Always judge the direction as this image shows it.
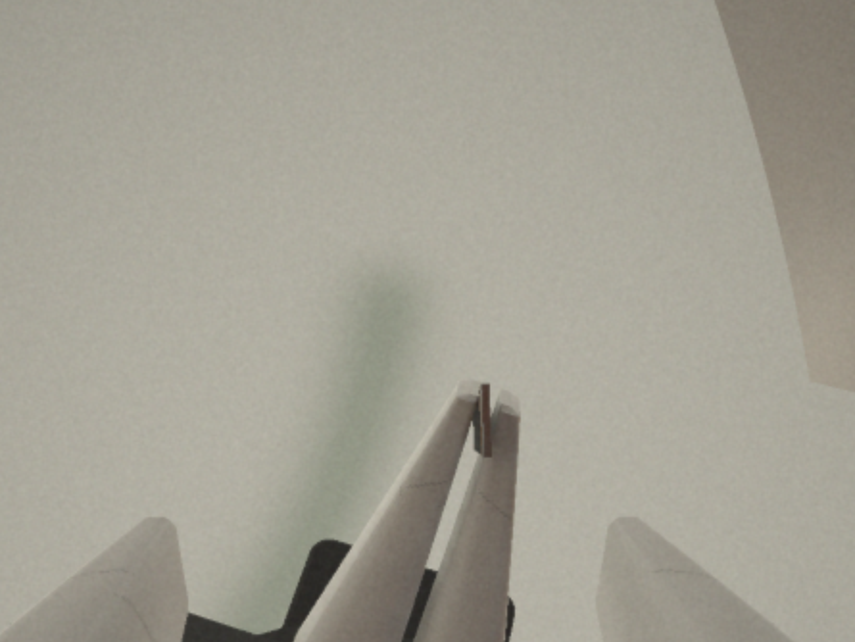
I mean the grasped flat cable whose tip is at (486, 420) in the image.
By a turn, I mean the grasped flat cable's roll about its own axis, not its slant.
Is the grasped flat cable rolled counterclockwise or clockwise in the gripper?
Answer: counterclockwise

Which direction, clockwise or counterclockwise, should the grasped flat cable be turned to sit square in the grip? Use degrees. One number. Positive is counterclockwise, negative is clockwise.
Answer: -18.7
